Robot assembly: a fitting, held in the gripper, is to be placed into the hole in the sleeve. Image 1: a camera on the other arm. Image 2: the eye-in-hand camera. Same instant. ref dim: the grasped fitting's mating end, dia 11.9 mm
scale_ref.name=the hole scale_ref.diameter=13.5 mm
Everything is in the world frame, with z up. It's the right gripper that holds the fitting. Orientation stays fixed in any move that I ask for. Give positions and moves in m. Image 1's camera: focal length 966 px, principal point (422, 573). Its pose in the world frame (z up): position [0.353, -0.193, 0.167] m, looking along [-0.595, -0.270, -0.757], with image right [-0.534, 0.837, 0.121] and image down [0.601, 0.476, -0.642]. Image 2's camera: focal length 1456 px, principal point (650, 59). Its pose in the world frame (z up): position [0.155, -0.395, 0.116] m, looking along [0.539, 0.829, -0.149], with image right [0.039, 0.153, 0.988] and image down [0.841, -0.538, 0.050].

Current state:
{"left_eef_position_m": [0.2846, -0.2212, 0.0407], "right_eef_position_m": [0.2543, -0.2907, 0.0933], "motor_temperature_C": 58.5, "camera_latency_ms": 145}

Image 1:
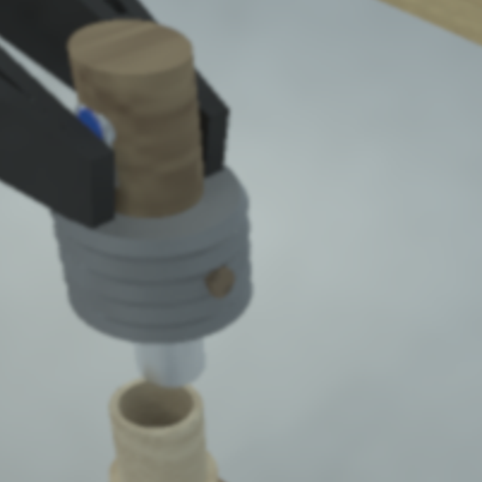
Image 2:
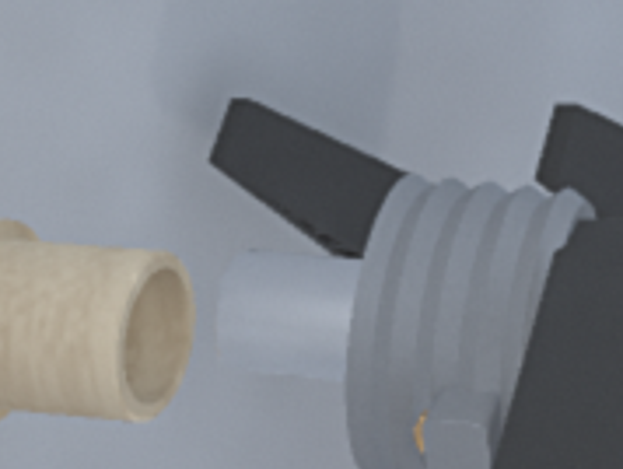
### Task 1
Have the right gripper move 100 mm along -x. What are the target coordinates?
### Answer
[0.1543, -0.2907, 0.0933]
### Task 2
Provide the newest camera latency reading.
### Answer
145 ms
